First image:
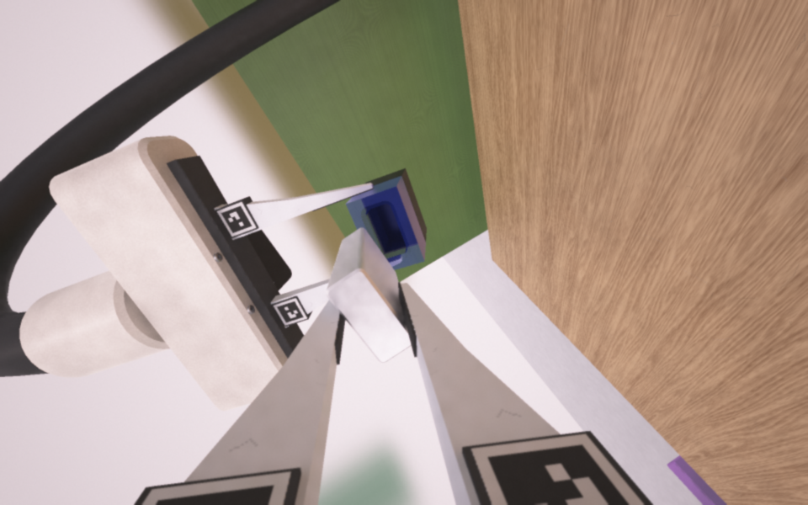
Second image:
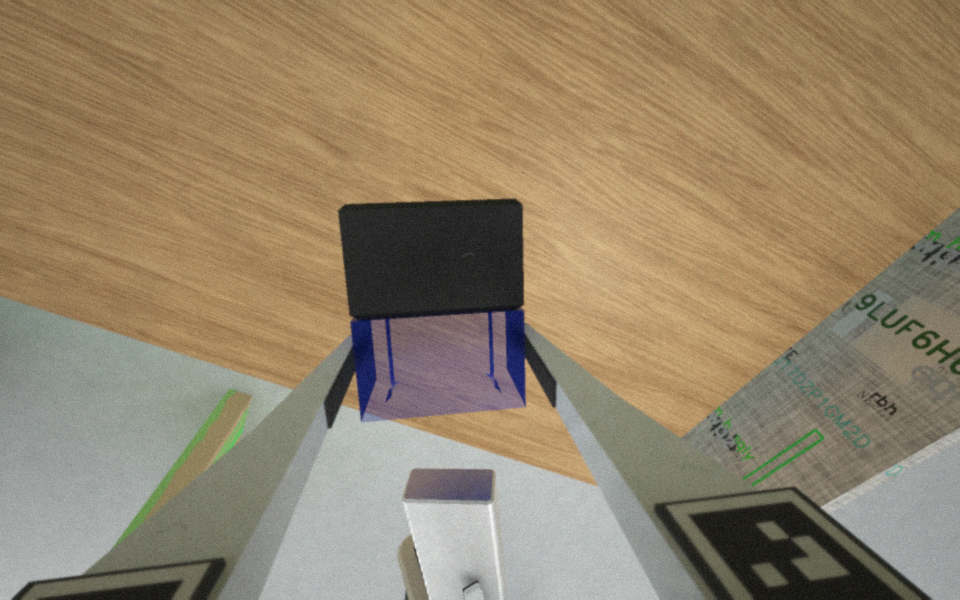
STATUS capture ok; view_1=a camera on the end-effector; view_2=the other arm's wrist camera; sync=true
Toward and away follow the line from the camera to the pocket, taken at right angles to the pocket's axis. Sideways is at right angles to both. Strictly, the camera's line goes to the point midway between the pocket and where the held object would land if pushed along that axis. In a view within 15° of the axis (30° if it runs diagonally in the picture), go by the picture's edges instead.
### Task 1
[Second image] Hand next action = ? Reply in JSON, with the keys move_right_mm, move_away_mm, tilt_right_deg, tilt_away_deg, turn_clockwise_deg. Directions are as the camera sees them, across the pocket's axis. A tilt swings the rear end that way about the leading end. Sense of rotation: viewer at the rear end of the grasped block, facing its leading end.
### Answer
{"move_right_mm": 0.0, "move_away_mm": 3.9, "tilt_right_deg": -5, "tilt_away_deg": -14, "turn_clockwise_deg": 13}

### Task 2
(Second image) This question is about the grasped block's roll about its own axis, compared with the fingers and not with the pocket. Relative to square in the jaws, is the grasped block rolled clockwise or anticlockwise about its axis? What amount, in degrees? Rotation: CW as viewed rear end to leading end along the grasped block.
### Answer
31° anticlockwise
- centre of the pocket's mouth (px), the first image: (386, 233)
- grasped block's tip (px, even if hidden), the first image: (369, 257)
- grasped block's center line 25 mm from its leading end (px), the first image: (370, 276)
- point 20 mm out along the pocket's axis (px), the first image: (380, 249)
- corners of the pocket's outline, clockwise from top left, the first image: (363, 212), (388, 203), (408, 253), (383, 261)
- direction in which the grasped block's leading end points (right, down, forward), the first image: [-0.11, -0.25, 0.96]
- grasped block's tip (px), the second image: (449, 483)
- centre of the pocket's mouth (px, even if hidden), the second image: (443, 391)
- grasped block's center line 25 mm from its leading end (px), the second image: (459, 537)
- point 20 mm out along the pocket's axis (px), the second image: (447, 455)
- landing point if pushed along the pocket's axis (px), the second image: (444, 398)
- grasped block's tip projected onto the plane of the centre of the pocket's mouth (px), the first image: (379, 235)

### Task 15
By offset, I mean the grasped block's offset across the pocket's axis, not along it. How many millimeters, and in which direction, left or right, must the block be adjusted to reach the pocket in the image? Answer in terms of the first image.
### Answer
2.9 mm, right

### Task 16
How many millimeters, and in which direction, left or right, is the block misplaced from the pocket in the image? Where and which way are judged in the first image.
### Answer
2.9 mm, left

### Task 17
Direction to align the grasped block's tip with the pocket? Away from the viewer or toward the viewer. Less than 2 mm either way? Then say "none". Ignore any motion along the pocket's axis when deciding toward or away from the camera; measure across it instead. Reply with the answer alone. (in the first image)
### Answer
toward

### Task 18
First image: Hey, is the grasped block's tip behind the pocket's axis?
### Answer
yes
